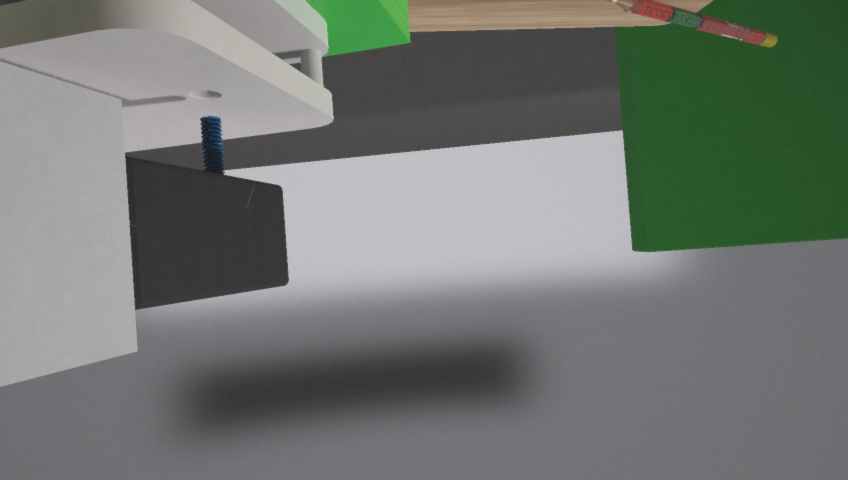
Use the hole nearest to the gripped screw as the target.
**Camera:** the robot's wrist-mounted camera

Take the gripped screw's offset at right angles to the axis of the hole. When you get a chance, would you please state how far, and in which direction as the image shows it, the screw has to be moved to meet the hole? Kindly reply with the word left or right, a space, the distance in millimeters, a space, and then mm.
left 0.7 mm
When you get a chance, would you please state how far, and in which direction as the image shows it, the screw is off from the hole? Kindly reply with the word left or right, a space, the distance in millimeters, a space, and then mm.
right 0.7 mm
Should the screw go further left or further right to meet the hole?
left
